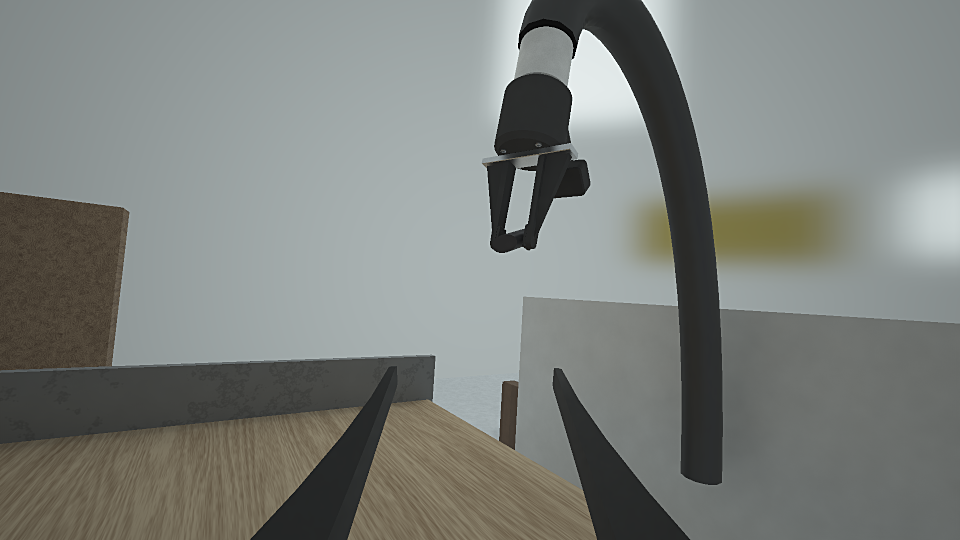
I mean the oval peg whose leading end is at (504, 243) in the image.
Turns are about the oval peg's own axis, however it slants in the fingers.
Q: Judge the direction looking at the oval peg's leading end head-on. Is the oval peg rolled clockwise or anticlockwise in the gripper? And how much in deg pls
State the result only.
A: anticlockwise, 13 deg

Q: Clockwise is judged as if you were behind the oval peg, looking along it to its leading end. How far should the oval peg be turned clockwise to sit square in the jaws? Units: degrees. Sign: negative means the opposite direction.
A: -13

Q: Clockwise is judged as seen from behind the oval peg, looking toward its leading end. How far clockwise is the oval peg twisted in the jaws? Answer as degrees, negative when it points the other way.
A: 13

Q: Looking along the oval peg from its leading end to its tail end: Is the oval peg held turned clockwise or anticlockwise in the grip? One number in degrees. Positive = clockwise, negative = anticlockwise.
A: -13

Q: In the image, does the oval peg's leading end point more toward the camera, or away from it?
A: toward
